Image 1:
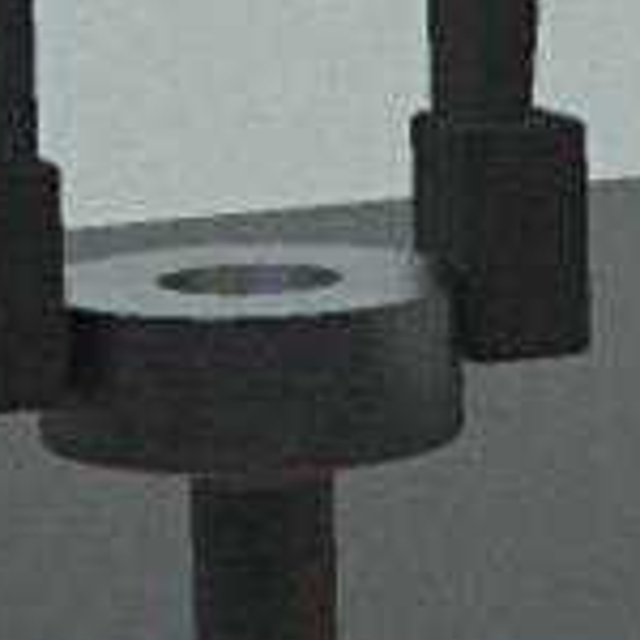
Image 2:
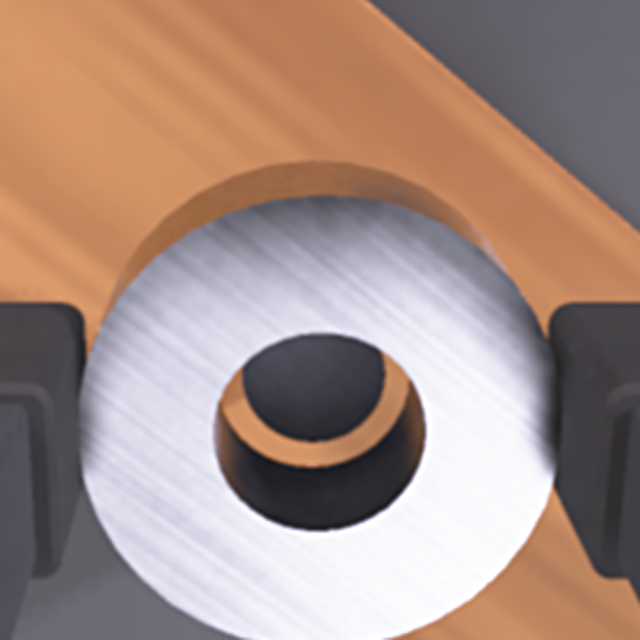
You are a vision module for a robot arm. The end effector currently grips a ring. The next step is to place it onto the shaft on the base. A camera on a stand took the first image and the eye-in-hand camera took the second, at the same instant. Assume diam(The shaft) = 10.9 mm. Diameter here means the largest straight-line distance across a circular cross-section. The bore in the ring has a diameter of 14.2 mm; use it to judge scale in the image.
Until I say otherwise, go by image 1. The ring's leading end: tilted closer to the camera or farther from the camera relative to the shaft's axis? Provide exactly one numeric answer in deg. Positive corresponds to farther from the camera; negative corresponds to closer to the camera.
0.0
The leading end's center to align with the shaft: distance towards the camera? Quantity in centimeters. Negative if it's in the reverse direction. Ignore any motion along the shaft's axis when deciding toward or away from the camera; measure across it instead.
0.1
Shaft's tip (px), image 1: [261, 475]
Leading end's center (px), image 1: [253, 434]
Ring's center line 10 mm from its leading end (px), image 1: [249, 303]
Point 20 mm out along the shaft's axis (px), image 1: [253, 212]
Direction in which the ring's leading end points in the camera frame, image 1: [0.02, 0.98, 0.19]
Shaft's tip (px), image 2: [313, 376]
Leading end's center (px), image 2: [312, 376]
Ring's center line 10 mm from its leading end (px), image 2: [318, 425]
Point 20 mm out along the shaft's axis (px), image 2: [326, 478]
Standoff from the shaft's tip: 0.3 cm
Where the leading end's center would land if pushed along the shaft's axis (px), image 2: [311, 364]
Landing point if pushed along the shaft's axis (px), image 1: [254, 473]
